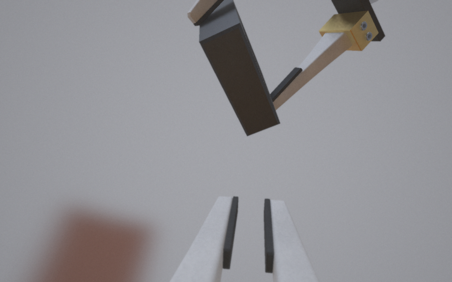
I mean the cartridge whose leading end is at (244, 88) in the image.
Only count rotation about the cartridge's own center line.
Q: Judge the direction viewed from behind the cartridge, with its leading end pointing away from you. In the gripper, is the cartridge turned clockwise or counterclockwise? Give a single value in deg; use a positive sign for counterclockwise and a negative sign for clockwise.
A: 15

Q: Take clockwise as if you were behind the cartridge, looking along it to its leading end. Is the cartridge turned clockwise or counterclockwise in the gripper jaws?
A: counterclockwise

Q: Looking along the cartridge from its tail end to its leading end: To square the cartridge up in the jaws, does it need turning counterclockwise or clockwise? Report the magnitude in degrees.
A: clockwise, 15 degrees

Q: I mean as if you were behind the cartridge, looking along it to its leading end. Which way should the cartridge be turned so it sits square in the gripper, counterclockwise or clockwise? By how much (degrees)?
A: clockwise, 15 degrees
